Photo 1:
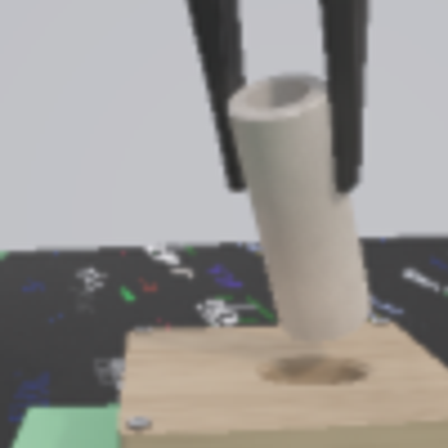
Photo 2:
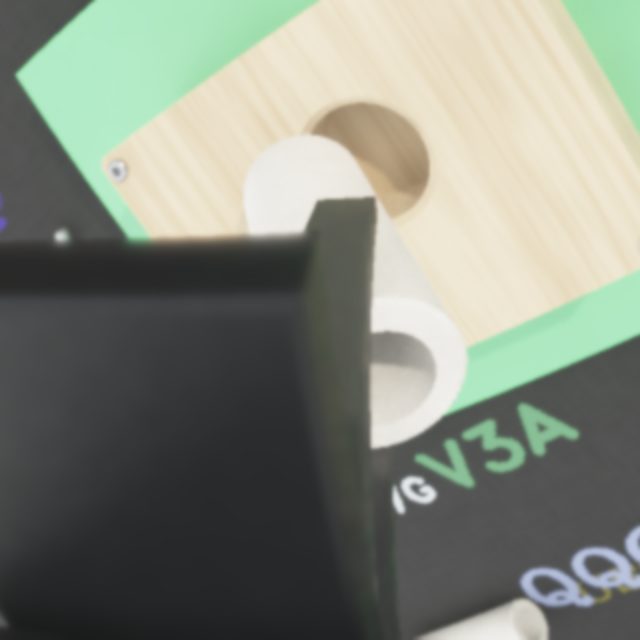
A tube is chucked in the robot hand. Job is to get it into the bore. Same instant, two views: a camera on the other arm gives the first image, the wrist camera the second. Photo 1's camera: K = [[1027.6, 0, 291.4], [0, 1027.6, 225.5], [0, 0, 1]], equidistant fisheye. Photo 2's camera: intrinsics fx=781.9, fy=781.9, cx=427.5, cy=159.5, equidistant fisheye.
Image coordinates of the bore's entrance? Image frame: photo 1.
(314, 370)

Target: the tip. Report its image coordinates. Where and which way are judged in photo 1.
(325, 313)

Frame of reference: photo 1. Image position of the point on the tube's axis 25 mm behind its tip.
(310, 246)

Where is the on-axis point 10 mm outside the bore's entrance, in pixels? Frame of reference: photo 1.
(314, 338)

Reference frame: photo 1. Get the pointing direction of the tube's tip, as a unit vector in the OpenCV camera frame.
[0.19, 0.84, 0.51]

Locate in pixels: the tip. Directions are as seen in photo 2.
(303, 193)

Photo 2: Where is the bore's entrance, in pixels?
(364, 166)

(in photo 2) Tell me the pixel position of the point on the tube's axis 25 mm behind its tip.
(321, 238)

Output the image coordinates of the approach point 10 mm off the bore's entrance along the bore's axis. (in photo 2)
(354, 182)

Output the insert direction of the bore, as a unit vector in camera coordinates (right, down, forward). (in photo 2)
[0.18, -0.37, 0.91]

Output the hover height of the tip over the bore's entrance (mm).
15.8

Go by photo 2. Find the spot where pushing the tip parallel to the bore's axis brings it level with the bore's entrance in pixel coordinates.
(323, 167)

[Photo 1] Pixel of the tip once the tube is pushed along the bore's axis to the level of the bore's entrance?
(325, 362)

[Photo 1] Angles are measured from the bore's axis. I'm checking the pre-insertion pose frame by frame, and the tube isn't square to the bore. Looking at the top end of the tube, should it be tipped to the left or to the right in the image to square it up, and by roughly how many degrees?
To the right, about 10°

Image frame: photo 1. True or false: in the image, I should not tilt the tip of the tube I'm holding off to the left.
False

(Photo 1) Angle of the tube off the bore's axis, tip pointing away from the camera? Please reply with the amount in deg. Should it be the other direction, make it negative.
26

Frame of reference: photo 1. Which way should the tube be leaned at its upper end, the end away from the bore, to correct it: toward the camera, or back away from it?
Back away from it

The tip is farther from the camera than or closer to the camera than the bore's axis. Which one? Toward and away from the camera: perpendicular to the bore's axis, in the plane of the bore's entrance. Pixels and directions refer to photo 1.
farther
